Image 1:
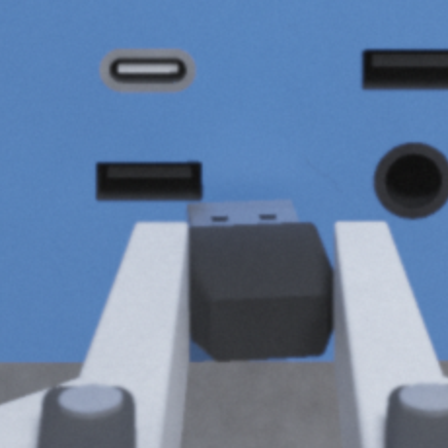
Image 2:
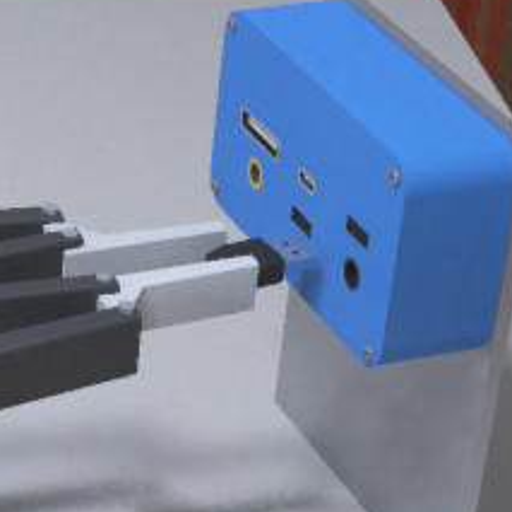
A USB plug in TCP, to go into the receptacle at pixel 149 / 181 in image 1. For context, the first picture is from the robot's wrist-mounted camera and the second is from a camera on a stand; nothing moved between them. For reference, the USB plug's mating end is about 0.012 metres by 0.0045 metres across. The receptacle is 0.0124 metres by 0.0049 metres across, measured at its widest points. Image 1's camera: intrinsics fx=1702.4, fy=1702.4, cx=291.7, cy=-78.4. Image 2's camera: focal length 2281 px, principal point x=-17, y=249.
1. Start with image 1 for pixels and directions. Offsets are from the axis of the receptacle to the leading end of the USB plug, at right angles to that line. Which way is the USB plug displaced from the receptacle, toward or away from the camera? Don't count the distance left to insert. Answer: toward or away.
away
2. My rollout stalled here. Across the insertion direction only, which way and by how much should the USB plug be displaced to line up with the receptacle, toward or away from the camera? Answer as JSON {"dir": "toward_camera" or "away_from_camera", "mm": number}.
{"dir": "toward_camera", "mm": 2}
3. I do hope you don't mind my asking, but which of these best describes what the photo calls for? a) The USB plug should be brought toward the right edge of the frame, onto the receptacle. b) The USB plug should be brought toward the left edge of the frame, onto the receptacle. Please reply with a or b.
b
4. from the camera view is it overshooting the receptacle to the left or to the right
to the right
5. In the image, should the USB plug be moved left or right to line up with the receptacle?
Left
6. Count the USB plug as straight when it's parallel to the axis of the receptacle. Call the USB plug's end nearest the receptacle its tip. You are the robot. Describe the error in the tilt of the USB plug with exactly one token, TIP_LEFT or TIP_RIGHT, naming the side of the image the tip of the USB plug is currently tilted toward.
TIP_LEFT
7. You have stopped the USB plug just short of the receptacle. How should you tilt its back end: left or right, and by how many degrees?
Left, 6.1°
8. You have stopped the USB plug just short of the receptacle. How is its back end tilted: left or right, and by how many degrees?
Right, 6.1°
